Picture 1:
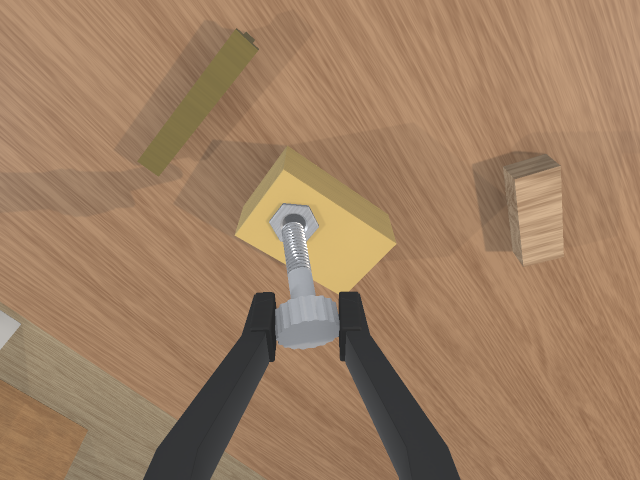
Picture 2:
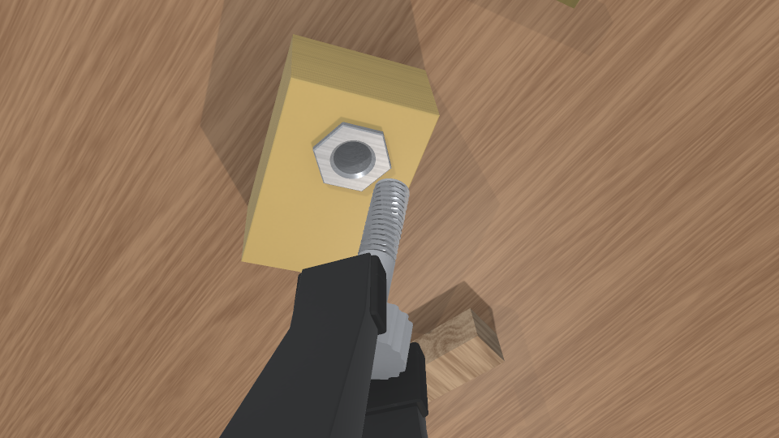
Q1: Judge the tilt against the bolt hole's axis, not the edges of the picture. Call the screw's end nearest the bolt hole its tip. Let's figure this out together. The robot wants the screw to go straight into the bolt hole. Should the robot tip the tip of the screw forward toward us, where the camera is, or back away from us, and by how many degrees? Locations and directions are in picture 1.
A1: Back away from us, 18.3 degrees.
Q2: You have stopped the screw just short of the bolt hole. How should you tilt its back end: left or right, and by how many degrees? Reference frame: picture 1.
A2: Left, 10.8°
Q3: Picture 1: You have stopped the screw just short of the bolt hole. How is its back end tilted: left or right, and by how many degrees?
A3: Right, 10.8°
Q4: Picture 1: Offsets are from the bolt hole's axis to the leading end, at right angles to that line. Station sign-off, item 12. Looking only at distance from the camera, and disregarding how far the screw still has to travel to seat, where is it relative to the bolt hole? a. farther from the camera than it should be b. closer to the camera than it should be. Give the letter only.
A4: b
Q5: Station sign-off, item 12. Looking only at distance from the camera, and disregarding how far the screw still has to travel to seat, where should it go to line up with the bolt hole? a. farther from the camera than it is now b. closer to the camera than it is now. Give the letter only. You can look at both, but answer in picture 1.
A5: a
